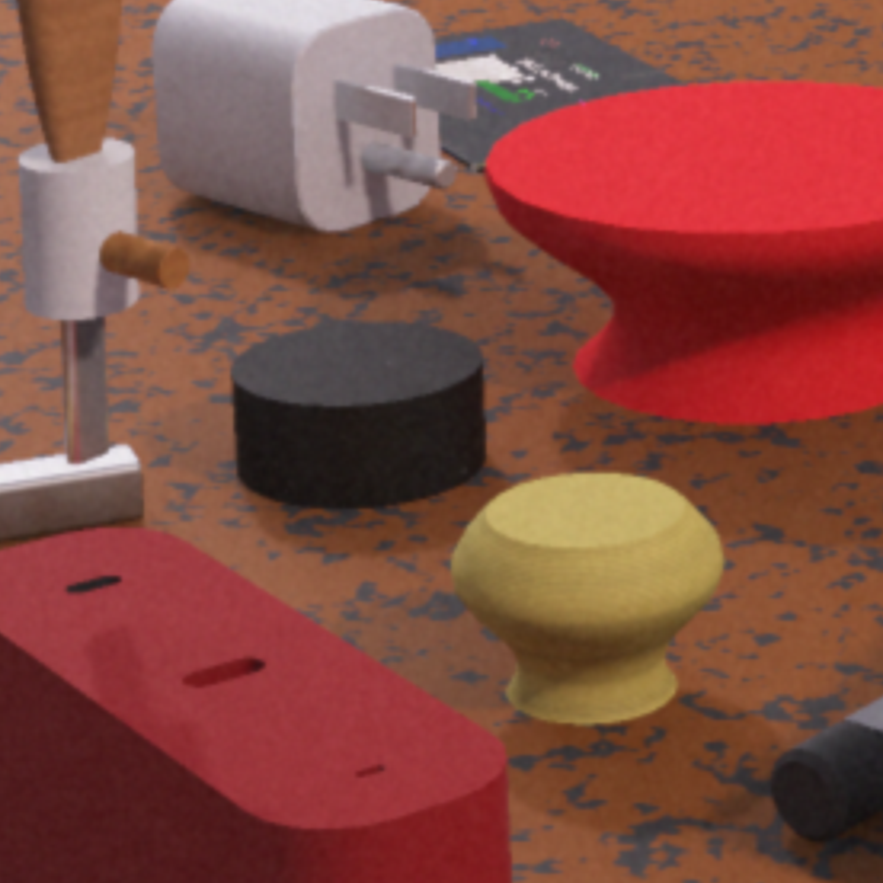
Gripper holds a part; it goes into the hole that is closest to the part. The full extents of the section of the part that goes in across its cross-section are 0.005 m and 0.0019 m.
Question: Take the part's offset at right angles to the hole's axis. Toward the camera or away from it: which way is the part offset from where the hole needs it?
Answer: Away
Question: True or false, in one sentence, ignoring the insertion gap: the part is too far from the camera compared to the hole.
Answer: True, it is too far from the camera.
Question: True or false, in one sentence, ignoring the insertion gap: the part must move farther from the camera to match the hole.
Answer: False, it must not move farther from the camera.
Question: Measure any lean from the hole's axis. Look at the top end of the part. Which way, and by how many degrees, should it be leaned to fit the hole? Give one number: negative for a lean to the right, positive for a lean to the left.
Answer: +2°
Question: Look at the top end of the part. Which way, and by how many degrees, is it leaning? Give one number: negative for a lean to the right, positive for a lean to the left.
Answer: -2°
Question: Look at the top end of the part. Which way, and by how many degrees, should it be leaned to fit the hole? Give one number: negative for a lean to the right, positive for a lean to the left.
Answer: +2°
